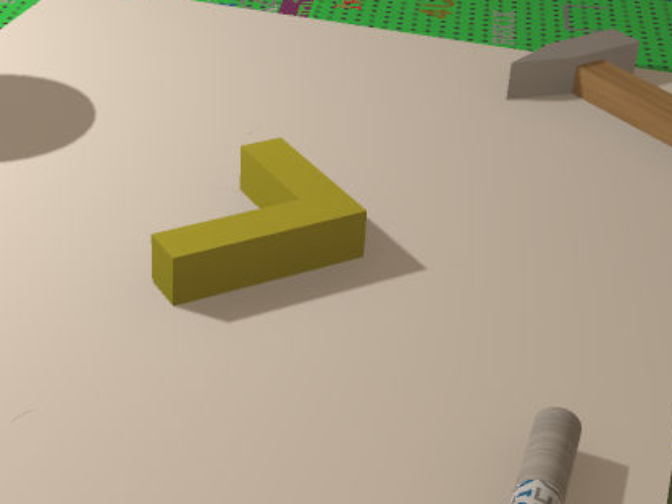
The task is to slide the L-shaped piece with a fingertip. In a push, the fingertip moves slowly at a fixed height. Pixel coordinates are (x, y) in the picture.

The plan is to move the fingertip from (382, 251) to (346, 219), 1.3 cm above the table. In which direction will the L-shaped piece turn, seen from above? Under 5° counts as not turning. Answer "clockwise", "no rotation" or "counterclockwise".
counterclockwise
